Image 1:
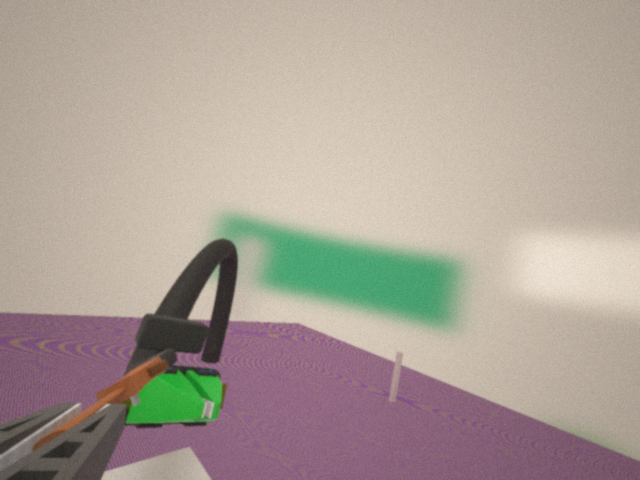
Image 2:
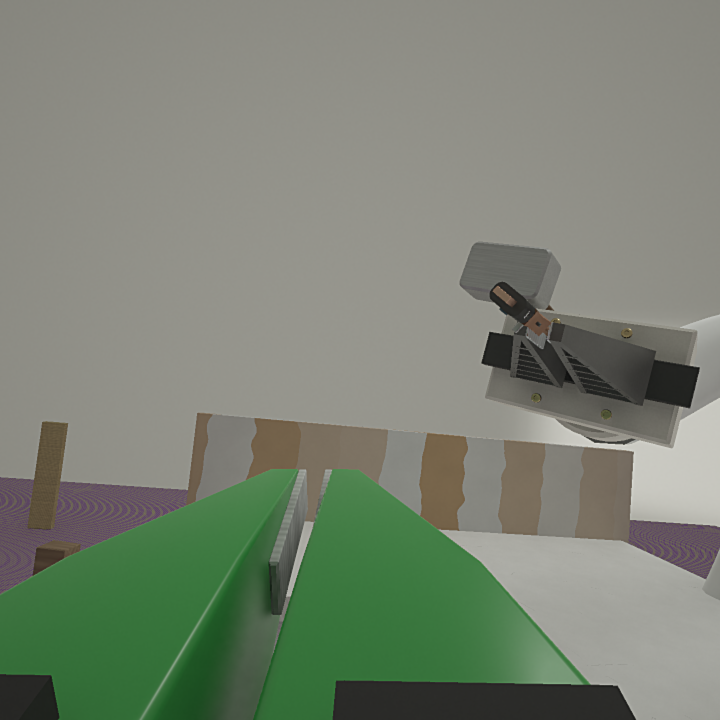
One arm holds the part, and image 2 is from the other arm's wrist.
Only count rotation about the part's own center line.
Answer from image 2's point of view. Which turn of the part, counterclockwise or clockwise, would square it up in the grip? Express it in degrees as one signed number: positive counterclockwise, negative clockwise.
30
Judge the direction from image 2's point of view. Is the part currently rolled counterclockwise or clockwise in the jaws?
clockwise
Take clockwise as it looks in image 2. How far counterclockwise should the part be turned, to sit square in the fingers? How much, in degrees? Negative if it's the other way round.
30
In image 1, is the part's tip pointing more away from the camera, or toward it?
away
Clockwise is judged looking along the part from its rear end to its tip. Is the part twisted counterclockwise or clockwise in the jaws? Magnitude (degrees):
counterclockwise, 30°
